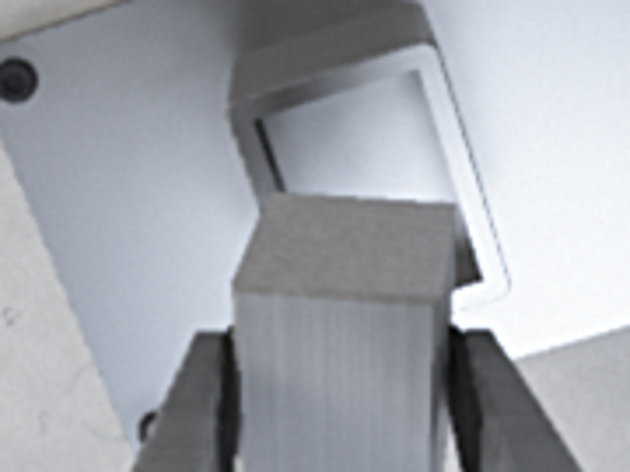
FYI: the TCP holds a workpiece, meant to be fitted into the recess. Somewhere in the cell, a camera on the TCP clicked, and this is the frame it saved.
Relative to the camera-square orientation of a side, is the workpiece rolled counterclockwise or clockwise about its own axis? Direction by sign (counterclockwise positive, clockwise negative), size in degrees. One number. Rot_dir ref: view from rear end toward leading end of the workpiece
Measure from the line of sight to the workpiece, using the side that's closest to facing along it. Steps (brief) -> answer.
Across its leading end, its midline runs from [280, 303] to [447, 315]
Square to the camera, that would run from [281, 288] to [444, 330]
So it's rolled about 12° counterclockwise
=> 12

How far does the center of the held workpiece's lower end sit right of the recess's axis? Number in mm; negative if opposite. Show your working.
Leading end at [363, 309], recess at [371, 202]
Gap along the axis ≈ 25.4 mm
Pushed straight in, it lands at [354, 227]
Its miss has a component of 19.8 px left
Scale that way ≈ 7.7 px/mm
Offset = 19.8 / 7.7 = 2.6 mm
=> -2.6

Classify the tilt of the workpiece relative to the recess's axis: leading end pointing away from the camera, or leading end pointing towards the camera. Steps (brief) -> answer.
Leading end at [363, 309]
20 mm back along its center line: [337, 408]
If it were straight, that would be at [371, 392]
The difference has a component of 14.4 px away from the camera
At about 8.71 px/mm, that's 14.4 / 8.71 = 1.7 mm
Its rear end leans asin(1.7 / 20) = 5° that way, so its leading end points towards the camera
=> Towards

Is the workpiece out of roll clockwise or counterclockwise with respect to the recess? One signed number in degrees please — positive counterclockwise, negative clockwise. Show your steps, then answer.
Across its leading end, its midline runs from [280, 303] to [447, 315]
Matched to the recess, that would run from [284, 325] to [443, 293]
So it's rolled about 18° clockwise
=> -18

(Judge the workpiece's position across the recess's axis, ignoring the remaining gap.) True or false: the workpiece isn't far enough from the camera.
False

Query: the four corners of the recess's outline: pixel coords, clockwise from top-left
[252, 120], [418, 68], [485, 282], [327, 329]

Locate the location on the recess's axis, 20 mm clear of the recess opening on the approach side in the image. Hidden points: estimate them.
[379, 263]

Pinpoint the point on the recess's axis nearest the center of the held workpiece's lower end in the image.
[382, 281]
